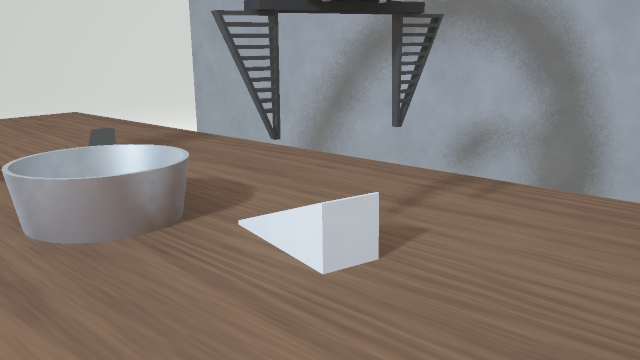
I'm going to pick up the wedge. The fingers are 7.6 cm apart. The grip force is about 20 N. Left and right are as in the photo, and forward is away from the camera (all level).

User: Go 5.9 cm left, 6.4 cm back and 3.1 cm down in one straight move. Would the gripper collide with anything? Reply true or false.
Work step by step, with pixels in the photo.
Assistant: Path of the gripper's tip: (339, 132) to (216, 221)
Height above the table: 7.2 cm to 4.1 cm
Nothing is in the way.
Answer: false
